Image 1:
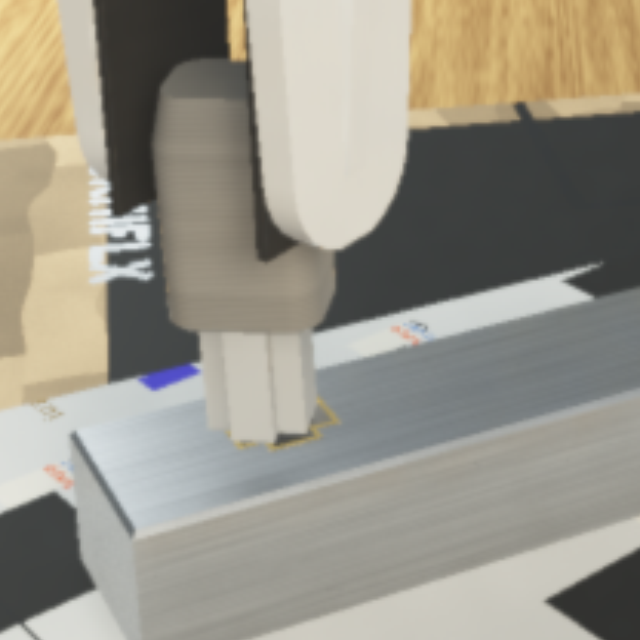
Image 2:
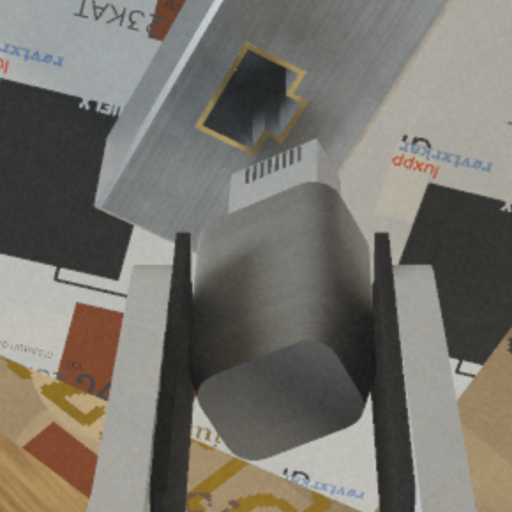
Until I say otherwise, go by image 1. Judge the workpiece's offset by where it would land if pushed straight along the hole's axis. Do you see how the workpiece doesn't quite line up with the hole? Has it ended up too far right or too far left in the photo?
It's ended up too far left.

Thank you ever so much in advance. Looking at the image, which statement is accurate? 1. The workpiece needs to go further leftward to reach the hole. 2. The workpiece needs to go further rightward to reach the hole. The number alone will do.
2

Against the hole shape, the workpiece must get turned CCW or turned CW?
CCW

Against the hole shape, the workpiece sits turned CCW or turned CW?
CW

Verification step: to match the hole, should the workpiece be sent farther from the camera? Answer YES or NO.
YES

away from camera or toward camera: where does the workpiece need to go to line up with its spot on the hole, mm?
away from camera, 9 mm
